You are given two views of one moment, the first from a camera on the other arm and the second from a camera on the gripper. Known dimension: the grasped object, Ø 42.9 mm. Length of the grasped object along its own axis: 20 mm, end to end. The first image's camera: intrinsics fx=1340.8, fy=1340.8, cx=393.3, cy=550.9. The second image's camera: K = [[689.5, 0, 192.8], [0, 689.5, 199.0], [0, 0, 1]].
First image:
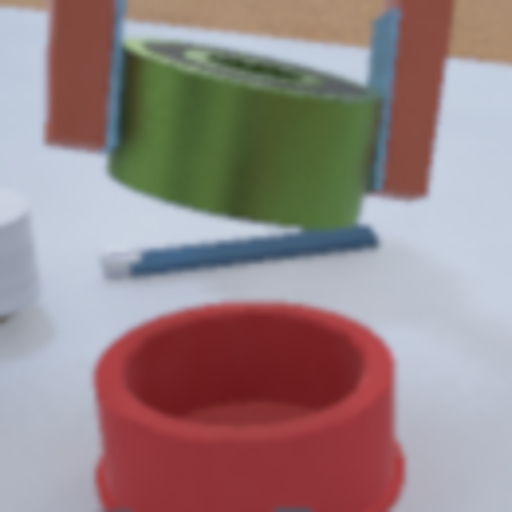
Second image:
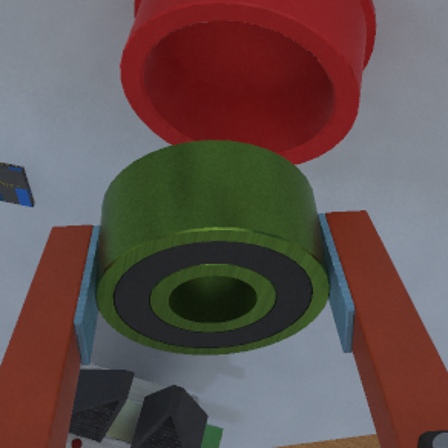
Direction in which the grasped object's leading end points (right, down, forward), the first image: [-0.21, 0.88, 0.42]
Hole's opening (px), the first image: x=245, y=363
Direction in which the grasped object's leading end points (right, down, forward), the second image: [-0.03, -0.76, 0.65]
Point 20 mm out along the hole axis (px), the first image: x=239, y=259
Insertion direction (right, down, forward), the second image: [0.21, -0.82, 0.53]
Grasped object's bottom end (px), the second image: x=208, y=215
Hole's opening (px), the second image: x=236, y=97
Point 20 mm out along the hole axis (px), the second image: x=219, y=167
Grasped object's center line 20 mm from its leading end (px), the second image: x=212, y=300
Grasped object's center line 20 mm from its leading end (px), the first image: x=254, y=68
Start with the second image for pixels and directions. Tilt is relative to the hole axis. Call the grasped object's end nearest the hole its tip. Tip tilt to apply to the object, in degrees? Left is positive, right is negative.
-13°
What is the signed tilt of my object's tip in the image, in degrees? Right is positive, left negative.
-13°
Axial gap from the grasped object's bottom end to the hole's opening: 32.1 mm
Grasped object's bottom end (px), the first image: x=235, y=192
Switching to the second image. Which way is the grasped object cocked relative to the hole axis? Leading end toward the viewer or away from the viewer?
Away
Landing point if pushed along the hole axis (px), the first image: x=245, y=364
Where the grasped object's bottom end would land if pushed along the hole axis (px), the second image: x=236, y=97
